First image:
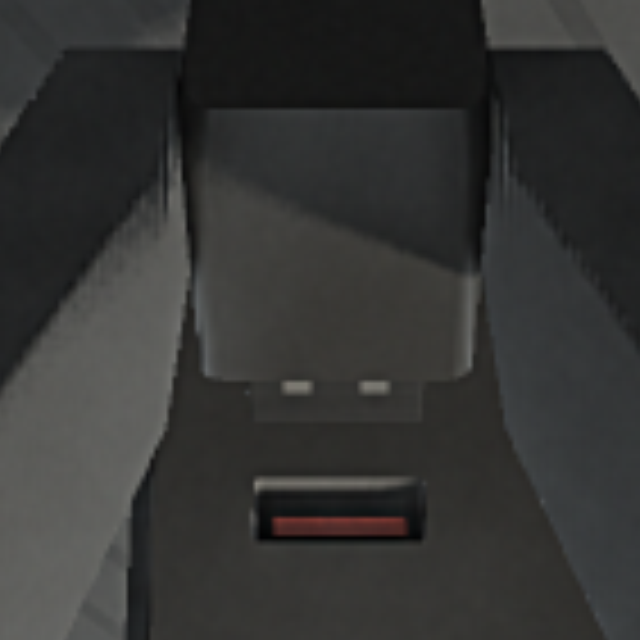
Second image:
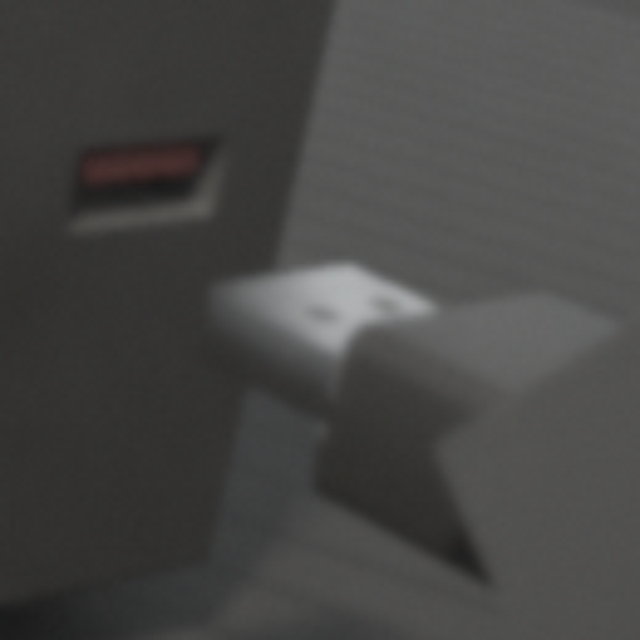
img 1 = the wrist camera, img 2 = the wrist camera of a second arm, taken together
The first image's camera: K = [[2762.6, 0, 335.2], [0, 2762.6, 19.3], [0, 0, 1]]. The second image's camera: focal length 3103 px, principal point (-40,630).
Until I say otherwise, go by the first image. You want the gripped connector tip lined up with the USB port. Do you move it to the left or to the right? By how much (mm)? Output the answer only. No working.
0.3 mm right
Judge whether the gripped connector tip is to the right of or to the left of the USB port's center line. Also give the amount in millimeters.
0.3 mm left
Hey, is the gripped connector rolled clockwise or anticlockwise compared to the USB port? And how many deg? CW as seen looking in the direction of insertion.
0°
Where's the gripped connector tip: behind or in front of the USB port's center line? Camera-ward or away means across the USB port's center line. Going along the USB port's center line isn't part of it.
behind
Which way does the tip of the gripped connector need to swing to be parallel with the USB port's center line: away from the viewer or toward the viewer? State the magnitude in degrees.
0°
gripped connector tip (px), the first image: (335,394)
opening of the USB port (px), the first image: (339,510)
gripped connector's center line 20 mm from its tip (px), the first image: (335,256)
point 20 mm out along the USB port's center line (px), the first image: (339,388)
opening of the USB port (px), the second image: (148,182)
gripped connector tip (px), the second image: (272,310)
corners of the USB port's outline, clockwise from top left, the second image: (80,148), (229,134), (212,215), (63,232)
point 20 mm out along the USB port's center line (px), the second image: (397,303)
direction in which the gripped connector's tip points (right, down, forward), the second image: [-0.65, -0.43, 0.63]
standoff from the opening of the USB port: 11.3 mm
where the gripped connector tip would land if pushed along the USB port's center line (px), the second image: (138,242)
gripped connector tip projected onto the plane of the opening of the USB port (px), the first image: (335,462)
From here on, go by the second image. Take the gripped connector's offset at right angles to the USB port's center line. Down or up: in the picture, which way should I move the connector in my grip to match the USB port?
up
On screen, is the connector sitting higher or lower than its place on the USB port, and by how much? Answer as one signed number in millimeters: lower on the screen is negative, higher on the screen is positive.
-3.4 mm
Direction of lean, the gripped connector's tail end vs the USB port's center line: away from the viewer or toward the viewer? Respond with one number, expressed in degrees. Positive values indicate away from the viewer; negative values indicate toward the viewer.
0
